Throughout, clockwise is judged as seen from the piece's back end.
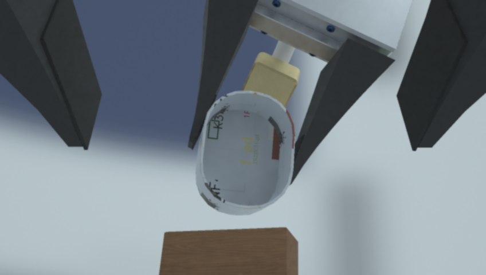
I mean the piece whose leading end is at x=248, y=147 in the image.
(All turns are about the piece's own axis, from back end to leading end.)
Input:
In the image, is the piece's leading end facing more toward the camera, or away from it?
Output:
Toward
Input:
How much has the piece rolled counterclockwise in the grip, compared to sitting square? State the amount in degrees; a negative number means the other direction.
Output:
-17.6
